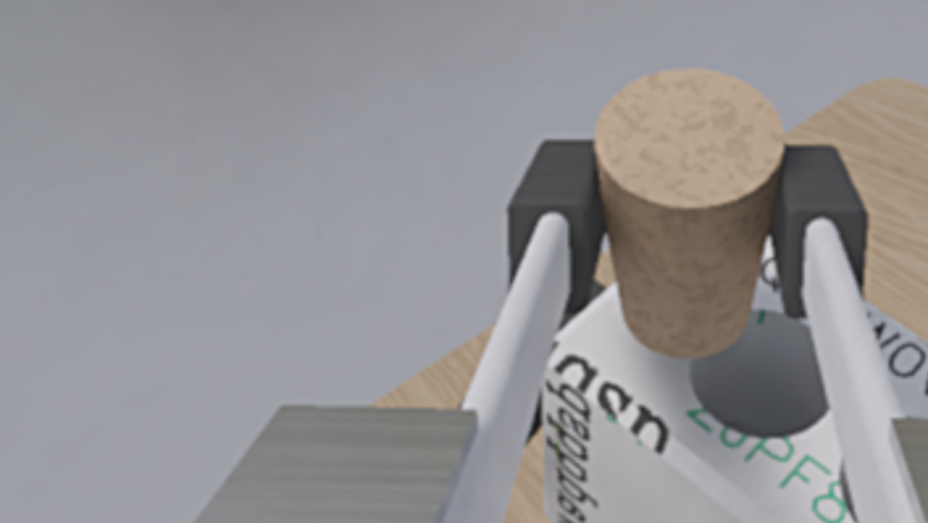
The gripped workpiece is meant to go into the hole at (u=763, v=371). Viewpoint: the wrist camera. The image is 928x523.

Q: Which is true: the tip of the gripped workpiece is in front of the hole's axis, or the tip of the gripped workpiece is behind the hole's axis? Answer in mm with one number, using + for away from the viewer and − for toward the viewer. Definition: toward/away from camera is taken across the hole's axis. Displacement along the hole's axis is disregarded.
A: 3.7

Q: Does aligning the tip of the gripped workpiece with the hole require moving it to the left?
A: no

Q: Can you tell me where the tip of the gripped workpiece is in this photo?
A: (685, 303)

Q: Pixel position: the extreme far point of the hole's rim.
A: (775, 310)

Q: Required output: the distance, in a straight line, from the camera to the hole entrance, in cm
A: 17.2 cm

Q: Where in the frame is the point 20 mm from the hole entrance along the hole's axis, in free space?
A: (785, 292)

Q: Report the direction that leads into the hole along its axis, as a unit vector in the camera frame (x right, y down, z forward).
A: [-0.09, 0.60, 0.80]

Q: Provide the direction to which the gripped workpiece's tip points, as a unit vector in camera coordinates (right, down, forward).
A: [-0.01, 0.61, 0.79]

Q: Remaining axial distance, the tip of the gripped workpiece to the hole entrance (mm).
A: 7.2 mm

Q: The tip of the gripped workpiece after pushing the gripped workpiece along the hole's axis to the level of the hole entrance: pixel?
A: (681, 331)
